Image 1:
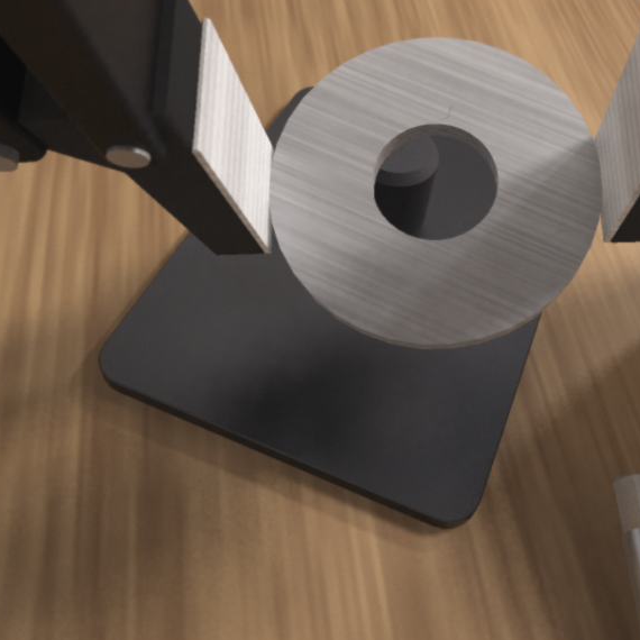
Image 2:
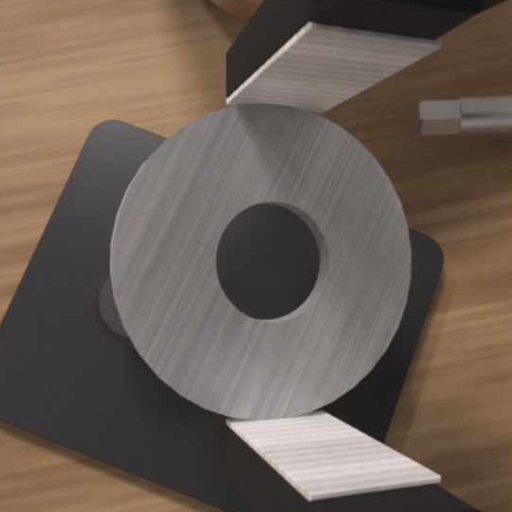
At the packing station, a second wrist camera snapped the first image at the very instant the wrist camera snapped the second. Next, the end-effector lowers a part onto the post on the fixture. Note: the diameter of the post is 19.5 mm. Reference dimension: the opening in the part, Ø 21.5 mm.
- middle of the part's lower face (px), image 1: x=435, y=190
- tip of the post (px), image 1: x=395, y=146
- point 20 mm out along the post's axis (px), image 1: x=408, y=71
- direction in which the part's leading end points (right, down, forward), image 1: [0.02, 0.30, 0.95]
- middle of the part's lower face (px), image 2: x=266, y=261
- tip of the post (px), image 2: x=136, y=300
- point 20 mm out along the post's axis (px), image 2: x=114, y=286
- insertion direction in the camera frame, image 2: [-0.02, 0.19, 0.98]
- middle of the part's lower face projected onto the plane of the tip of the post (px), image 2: x=265, y=276
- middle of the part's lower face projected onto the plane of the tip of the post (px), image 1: x=420, y=248
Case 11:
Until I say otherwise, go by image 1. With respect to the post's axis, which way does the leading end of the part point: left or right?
right
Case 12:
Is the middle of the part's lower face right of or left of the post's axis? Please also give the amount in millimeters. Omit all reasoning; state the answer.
right, 9 mm
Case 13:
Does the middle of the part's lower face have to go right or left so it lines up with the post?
left
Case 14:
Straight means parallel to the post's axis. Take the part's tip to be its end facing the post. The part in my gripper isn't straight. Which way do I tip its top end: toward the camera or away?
Away from the camera.
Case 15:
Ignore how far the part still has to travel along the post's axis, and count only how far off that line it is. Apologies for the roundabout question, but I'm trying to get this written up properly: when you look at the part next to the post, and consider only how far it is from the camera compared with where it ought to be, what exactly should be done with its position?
Move it farther from the camera
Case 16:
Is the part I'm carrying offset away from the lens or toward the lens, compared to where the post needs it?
It's offset toward the lens.
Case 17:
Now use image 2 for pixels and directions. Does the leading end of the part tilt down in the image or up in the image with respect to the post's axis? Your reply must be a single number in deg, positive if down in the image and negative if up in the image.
-10.2
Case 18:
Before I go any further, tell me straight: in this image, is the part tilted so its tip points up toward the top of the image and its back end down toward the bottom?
Yes
